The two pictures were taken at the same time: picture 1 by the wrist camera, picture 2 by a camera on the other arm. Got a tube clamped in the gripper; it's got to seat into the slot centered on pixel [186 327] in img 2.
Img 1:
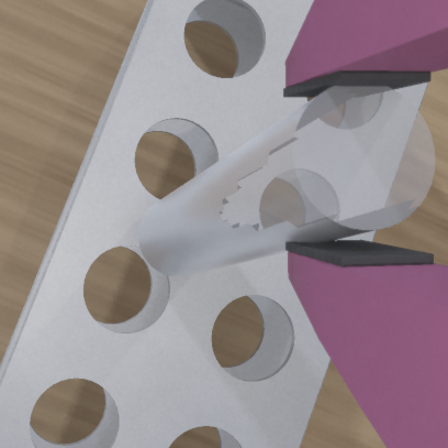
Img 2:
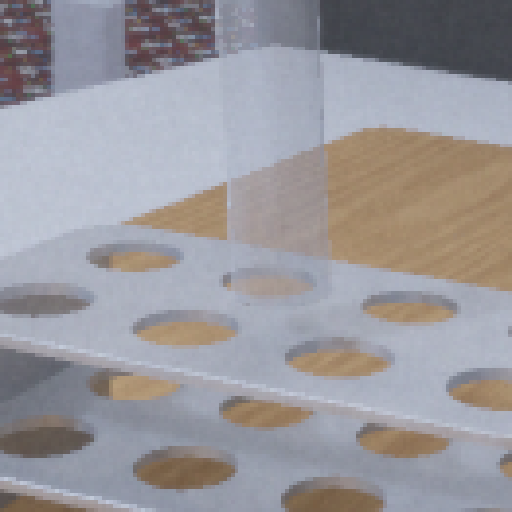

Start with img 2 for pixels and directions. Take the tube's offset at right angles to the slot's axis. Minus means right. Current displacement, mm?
-17.7 mm

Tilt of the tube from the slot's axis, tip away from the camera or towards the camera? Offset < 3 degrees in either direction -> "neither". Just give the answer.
neither

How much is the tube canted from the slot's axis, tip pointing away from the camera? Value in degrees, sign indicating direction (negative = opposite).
-2

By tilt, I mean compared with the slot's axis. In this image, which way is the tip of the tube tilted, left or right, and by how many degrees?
Right, 4 degrees

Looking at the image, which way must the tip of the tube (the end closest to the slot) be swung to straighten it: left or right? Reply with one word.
left
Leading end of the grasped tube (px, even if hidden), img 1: [177, 236]
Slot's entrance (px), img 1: [177, 160]
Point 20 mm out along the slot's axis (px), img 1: [192, 153]
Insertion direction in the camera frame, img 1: [-0.20, 0.09, 0.97]
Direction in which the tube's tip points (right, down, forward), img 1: [-0.23, 0.17, 0.96]
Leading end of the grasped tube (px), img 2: [282, 295]
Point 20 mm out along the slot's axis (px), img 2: [187, 229]
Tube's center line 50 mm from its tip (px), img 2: [269, 37]
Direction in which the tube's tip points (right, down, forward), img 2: [-0.02, 0.96, 0.27]
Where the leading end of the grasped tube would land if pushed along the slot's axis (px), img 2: [281, 334]
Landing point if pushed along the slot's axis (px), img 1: [171, 237]
